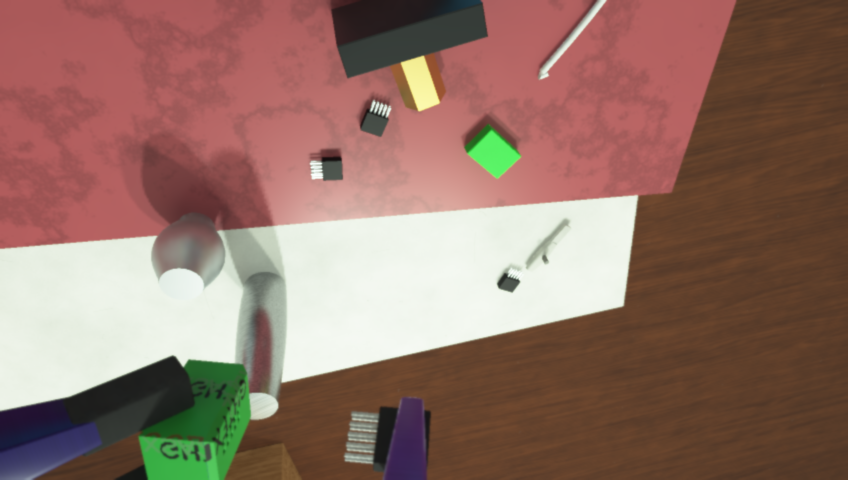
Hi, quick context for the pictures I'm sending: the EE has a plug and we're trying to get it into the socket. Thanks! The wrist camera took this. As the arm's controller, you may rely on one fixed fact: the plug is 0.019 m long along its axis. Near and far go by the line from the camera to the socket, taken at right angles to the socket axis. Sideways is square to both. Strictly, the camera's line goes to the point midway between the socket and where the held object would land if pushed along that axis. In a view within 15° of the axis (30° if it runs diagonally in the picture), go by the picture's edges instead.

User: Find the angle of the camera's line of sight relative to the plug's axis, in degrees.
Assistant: 84°

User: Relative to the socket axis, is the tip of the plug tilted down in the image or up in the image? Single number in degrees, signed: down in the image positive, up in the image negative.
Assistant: 0

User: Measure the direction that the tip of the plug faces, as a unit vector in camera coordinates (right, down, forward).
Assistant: [-1.00, -0.09, 0.01]

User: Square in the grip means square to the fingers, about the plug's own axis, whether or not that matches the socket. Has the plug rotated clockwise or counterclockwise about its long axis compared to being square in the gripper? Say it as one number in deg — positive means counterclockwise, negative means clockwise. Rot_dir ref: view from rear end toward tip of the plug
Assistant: 22

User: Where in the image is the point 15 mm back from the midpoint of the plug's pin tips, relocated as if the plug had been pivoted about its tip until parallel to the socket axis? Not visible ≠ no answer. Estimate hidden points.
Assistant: [410, 441]

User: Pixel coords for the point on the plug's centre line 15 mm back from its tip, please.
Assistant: [410, 441]

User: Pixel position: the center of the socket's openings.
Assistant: [231, 430]

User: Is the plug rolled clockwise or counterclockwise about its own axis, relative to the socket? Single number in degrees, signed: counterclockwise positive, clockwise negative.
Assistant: 22

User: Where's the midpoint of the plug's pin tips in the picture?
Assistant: [348, 435]

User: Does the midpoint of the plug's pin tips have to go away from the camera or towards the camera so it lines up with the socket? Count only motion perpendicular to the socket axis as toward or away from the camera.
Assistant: away

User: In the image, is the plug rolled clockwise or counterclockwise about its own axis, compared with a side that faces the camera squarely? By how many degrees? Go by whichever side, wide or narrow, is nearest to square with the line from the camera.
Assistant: clockwise, 20°

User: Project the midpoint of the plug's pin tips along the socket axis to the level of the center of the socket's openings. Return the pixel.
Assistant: [229, 424]
